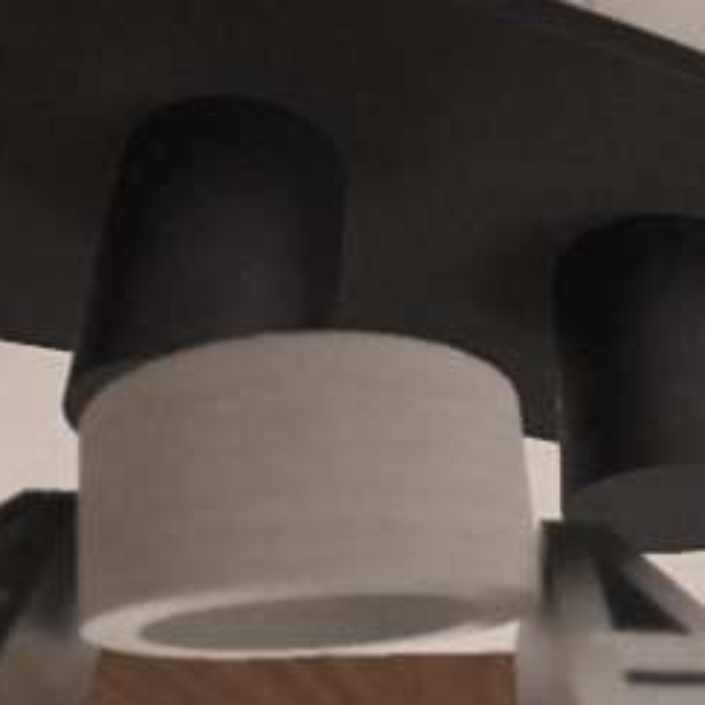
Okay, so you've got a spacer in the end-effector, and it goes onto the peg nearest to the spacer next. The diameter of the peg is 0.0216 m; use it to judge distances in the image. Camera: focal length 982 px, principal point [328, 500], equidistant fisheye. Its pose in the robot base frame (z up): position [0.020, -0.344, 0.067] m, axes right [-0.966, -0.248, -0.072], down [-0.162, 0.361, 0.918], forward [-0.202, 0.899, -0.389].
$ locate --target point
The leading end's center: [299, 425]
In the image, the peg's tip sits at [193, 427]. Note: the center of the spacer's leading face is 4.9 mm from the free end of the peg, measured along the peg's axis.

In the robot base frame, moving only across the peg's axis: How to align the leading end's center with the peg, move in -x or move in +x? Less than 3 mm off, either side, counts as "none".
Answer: +x
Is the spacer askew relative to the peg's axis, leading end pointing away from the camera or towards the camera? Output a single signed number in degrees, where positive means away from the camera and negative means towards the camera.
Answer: -6
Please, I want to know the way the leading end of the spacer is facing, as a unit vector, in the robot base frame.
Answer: [0.17, -0.08, -0.98]
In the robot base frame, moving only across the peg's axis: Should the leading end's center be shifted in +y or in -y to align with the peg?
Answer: +y
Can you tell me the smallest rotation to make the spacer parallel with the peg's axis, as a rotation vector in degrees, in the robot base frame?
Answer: [5, 10, 0]
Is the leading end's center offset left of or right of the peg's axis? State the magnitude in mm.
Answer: Right, 7.7 mm
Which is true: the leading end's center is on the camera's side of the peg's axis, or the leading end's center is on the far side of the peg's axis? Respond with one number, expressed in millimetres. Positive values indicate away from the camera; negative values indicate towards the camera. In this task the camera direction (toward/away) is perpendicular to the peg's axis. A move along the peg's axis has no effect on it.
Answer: -12.2
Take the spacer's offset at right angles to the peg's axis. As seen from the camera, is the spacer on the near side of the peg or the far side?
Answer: near
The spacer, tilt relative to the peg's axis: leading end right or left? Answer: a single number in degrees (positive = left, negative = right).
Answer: 9
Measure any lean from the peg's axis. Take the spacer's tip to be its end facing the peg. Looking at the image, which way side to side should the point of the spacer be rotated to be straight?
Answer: Right
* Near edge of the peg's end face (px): [195, 359]
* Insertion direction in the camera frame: [0.07, -0.92, 0.39]
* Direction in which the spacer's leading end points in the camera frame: [-0.07, -0.96, 0.27]
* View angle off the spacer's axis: 70°
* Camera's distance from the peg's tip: 7.9 cm
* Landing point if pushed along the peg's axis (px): [305, 363]
